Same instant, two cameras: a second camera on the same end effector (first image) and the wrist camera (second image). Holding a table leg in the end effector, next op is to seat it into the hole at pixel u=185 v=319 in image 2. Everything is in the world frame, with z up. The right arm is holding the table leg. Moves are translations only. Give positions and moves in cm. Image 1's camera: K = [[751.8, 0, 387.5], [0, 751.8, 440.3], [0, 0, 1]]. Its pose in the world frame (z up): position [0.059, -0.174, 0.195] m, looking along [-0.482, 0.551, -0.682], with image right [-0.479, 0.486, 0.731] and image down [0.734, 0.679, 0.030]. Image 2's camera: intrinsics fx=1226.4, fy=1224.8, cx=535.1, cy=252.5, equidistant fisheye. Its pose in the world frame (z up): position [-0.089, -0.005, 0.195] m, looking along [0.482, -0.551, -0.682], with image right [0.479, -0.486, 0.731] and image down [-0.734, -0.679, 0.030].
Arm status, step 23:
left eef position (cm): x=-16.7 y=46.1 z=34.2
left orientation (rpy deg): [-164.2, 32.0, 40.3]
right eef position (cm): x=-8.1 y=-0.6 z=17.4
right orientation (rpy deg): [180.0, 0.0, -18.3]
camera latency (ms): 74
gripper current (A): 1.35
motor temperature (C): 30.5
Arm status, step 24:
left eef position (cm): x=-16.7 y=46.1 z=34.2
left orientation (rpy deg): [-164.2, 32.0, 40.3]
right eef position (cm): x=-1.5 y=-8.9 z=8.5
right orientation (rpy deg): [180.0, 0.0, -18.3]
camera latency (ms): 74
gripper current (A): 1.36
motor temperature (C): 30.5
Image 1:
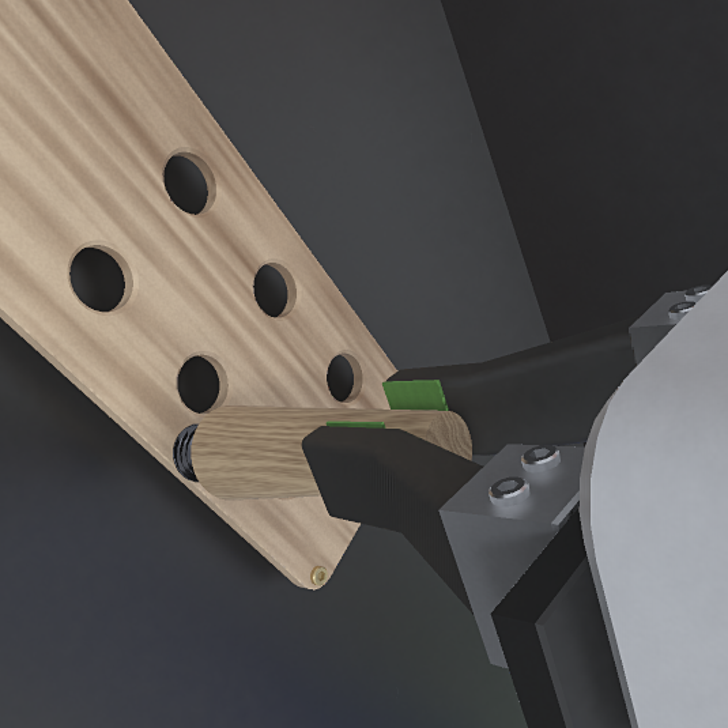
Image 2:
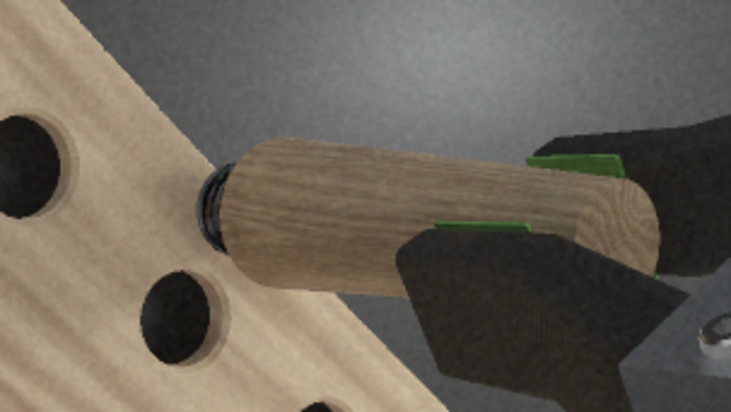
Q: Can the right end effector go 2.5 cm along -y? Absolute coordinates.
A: x=-1.5 y=-11.4 z=8.5
